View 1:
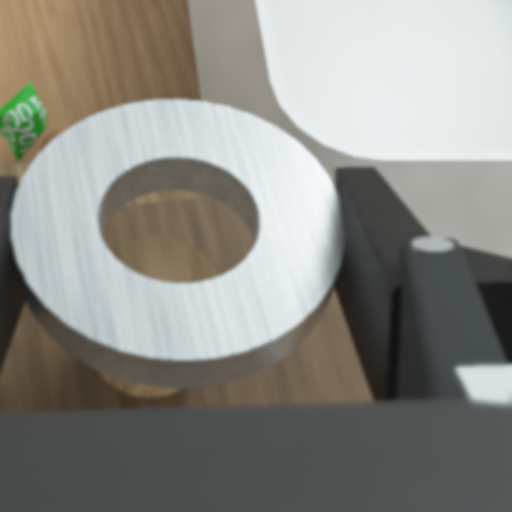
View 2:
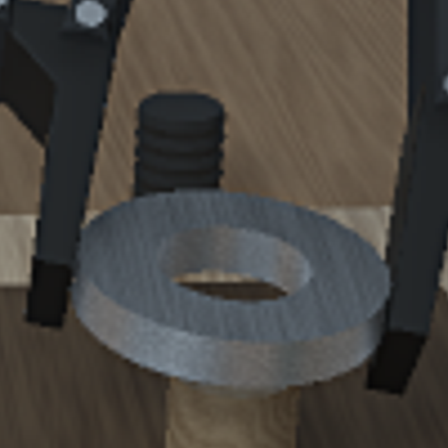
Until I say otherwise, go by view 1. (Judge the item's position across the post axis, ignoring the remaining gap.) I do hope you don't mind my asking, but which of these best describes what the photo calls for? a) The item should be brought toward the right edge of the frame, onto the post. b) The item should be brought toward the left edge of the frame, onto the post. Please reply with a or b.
b
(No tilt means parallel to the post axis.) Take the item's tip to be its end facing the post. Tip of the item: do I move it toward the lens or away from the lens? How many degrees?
Away from the lens, 3°
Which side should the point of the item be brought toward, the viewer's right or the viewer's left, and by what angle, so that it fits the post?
The viewer's left, 5°
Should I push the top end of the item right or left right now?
Right
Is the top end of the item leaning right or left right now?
Left
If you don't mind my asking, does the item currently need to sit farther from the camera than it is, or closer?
closer
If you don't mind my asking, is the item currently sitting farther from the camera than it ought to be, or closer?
farther
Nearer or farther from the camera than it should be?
farther
